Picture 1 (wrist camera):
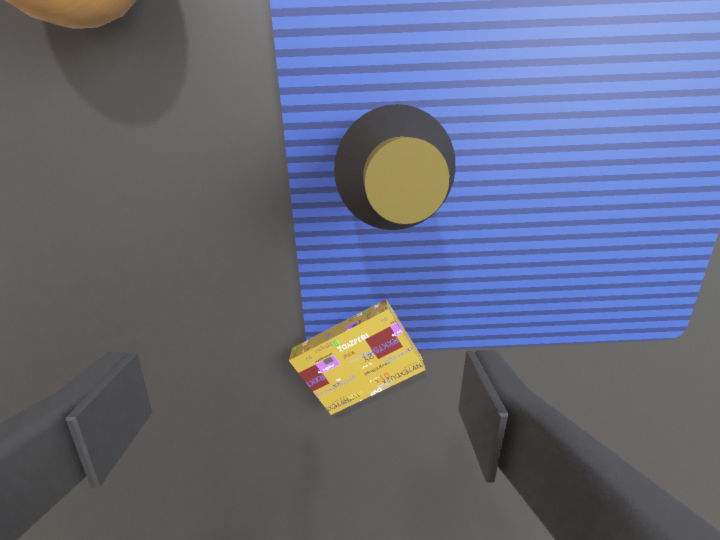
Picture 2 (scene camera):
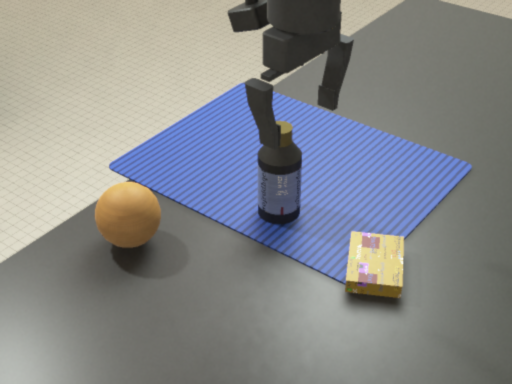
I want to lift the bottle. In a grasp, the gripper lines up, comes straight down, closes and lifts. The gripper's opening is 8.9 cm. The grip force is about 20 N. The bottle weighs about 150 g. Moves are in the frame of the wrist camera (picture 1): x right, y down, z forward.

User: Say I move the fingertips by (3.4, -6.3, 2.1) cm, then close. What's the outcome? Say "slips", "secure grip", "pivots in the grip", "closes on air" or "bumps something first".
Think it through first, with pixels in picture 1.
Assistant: Open fingertips: (282, 177) and (543, 179)
Their height above the table: 11.6 cm
Way in: clear.
The fingers overlap it by 0.4 cm from their tips.
Width at the pads: 2.7 cm
Once gripped, the pads press on it head-on.
Weight: about 150 g
Center of mass: (387, 164), 0.1 cm horizontally from the middle of where it's gripped
The pads can hold that.
Answer: secure grip

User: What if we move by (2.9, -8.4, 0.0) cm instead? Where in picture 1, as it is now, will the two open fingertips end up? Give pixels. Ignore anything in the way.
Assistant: (249, 84) and (563, 88)

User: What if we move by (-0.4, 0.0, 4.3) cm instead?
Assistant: (200, 349) and (422, 348)

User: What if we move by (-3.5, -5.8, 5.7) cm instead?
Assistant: (144, 210) and (347, 210)

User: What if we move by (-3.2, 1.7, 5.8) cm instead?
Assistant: (151, 381) and (353, 379)
